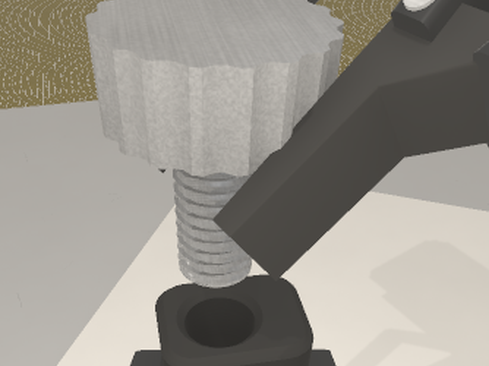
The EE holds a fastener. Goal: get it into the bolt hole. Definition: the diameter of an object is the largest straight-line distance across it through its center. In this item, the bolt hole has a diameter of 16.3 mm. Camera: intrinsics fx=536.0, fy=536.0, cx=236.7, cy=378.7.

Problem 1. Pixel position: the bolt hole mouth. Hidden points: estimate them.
[219, 316]

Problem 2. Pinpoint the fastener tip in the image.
[215, 265]

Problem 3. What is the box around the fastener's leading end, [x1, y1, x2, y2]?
[181, 245, 249, 287]

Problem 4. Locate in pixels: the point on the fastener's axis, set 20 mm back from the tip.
[215, 178]

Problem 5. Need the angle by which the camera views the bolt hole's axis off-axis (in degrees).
46

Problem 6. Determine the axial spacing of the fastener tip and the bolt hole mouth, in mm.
12

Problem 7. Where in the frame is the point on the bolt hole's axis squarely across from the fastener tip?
[218, 274]

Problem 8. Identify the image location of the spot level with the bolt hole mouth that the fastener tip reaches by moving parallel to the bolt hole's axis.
[216, 307]

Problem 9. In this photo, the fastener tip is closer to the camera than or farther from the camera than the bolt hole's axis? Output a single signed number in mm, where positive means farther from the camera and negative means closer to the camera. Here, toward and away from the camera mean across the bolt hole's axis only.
3

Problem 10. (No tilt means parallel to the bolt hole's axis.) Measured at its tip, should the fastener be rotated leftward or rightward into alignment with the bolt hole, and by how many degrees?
Rightward, 2°

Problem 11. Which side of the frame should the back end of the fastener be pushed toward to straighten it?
Left

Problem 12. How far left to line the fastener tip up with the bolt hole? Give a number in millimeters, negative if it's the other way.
-1

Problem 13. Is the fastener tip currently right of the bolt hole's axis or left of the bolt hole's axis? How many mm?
1 mm left
